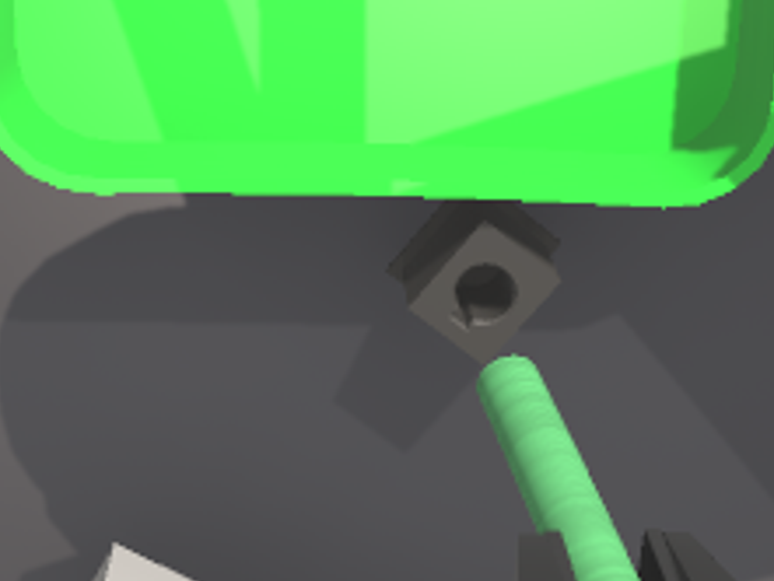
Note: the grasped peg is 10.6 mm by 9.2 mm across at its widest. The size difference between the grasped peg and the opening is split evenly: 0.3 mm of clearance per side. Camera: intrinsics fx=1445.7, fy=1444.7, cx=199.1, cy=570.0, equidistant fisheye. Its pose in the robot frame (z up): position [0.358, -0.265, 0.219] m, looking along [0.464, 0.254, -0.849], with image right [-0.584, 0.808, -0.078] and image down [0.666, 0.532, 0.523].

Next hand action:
Tilt the grasped peg's rear end 6.7° to the left and 16.3° toward the viewer, pivoting on its tip. Roll it 38.1° clockwise, as seen from its rear end. Then slide it straight in.
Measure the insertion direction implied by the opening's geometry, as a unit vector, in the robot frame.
[0.00, 0.00, -1.00]
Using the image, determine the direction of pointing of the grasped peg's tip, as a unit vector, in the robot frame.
[-0.06, -0.29, -0.95]
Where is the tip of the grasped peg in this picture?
(507, 382)
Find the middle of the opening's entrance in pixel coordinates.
(484, 294)
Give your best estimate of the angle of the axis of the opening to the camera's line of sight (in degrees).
21.5
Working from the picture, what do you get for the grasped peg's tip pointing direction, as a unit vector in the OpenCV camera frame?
[-0.13, -0.70, 0.71]
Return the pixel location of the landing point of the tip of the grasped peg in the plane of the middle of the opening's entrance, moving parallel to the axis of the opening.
(483, 296)
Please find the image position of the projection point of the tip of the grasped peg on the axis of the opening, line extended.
(508, 380)
